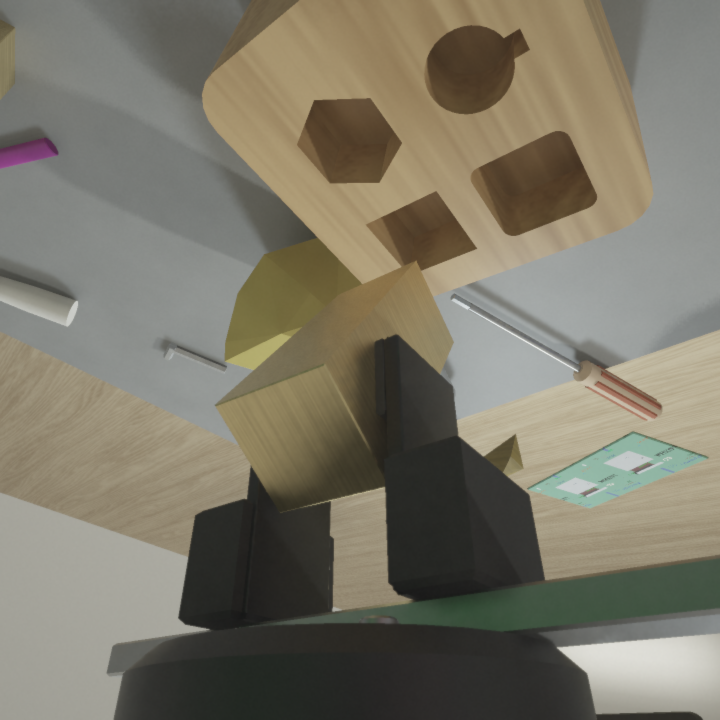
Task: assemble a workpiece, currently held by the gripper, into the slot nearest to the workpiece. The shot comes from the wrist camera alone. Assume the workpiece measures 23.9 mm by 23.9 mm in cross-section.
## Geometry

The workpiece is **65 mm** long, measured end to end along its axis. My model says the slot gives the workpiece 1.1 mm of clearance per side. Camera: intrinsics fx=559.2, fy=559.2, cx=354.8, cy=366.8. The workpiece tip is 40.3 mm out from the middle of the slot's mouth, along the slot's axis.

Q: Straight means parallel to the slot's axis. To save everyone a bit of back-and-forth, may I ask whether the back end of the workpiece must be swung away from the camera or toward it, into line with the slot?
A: Away
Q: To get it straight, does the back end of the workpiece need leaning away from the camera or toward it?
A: Away from the camera
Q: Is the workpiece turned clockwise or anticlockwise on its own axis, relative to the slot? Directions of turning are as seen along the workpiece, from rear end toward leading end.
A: clockwise
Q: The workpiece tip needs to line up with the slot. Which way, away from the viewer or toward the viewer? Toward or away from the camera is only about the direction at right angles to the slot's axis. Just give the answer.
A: away
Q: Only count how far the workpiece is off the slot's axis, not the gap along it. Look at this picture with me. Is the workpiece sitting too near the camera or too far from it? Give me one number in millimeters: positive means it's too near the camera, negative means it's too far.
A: +7.2 mm
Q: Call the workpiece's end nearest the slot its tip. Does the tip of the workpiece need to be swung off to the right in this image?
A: No.
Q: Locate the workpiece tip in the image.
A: [395, 317]
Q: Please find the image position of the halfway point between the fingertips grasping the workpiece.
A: [355, 386]
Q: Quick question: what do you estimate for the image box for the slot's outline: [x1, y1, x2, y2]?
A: [365, 190, 477, 275]
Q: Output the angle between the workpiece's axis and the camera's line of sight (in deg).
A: 25 degrees
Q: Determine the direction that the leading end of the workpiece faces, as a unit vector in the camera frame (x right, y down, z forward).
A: [0.31, -0.41, 0.85]
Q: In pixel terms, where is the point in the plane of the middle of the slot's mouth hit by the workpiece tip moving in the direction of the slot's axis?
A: [410, 217]
